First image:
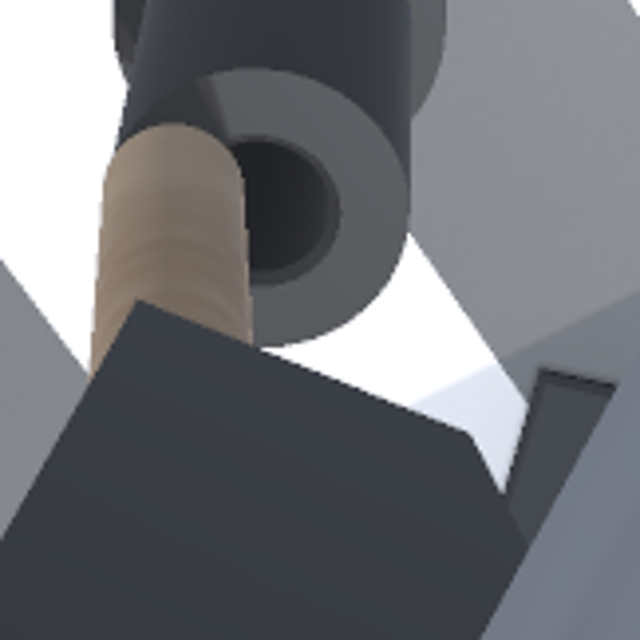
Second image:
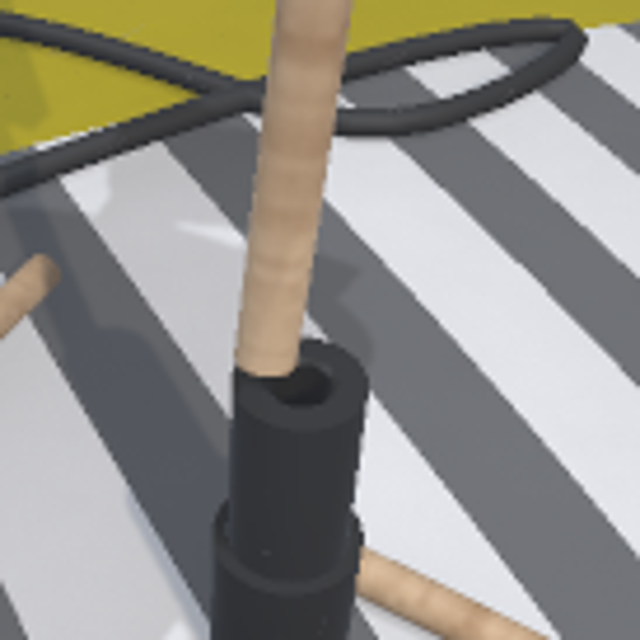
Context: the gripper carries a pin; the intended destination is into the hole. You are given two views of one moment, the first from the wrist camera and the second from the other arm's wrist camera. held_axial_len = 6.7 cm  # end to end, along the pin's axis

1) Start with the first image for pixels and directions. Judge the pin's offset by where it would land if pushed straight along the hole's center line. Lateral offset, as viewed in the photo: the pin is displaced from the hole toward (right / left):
Left
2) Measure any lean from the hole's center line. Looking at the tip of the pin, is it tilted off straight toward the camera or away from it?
Away
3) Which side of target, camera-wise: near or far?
Near.
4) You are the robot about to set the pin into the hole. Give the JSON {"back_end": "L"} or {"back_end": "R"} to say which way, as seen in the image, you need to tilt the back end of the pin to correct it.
{"back_end": "L"}
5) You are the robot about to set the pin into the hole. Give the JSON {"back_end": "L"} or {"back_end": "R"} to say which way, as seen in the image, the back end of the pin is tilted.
{"back_end": "R"}
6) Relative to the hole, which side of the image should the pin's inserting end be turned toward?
Right
